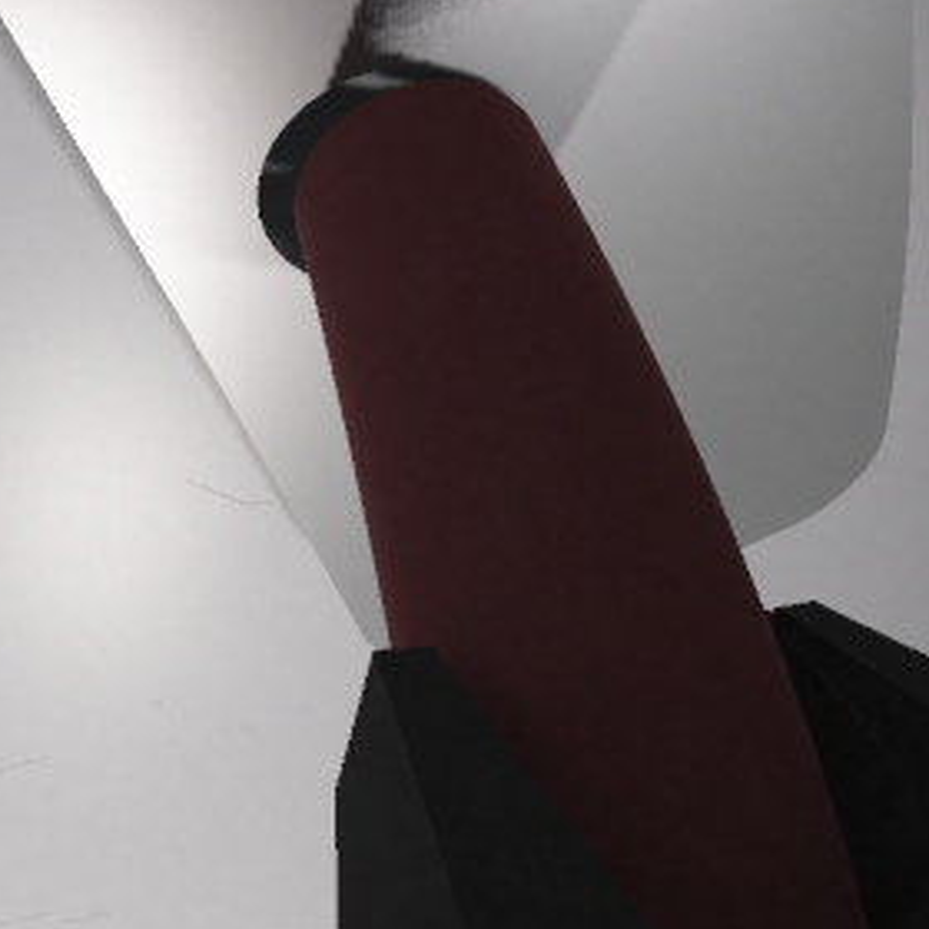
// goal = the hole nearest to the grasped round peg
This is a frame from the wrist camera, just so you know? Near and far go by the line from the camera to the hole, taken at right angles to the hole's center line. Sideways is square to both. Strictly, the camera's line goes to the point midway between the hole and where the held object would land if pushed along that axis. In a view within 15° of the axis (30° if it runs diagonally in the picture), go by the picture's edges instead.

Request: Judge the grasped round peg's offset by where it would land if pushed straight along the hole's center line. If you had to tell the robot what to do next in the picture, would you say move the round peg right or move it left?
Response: I'd say move it left.

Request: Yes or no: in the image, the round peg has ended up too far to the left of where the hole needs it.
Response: No

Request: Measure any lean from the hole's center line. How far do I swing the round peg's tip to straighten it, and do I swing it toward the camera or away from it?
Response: 2°, away from the camera

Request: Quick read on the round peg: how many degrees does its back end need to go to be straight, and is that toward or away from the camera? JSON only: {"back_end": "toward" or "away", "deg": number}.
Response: {"back_end": "toward", "deg": 2}
